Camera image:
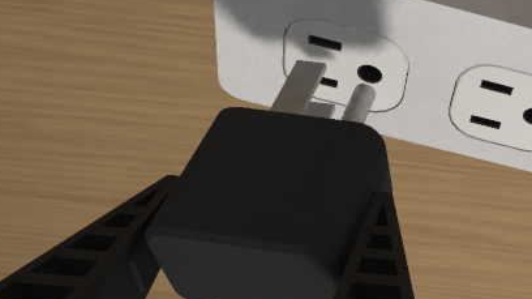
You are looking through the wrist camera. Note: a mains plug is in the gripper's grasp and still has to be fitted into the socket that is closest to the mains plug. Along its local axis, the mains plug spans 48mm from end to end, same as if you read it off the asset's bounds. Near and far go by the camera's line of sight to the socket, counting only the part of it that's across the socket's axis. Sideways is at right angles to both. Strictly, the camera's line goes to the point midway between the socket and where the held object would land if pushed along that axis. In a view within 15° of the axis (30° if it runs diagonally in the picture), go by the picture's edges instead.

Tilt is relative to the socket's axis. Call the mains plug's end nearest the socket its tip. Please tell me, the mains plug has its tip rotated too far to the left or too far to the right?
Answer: Too far to the right.
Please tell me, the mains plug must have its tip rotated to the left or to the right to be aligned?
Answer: To the left.
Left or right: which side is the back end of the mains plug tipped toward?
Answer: Left
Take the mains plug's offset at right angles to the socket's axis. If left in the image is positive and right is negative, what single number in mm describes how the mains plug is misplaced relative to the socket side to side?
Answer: -1 mm
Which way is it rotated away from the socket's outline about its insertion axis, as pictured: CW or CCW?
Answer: CCW
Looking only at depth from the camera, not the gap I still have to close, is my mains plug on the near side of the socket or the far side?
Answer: It's on the near side.
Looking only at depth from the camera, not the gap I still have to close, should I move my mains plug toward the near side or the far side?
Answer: Toward the far side.
